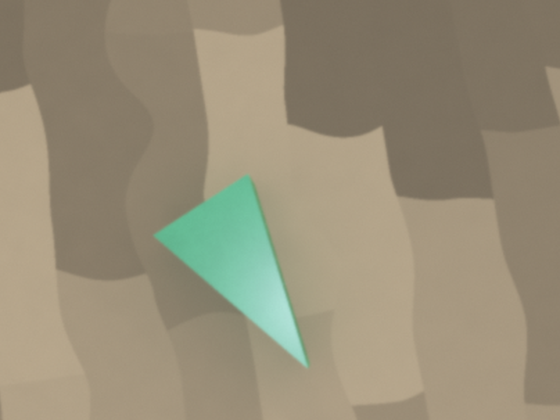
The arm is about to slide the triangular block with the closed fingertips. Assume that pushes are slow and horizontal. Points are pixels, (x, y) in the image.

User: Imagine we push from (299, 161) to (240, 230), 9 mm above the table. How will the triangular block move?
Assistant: It slides, and turns counterclockwise by about 35° (seen from above).
